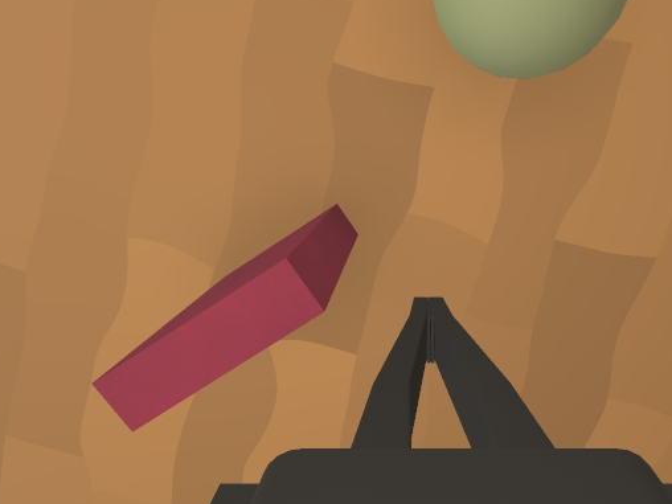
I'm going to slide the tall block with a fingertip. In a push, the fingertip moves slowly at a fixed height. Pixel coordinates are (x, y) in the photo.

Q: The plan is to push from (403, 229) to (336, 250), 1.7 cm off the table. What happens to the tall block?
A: It slides along with almost no turn.
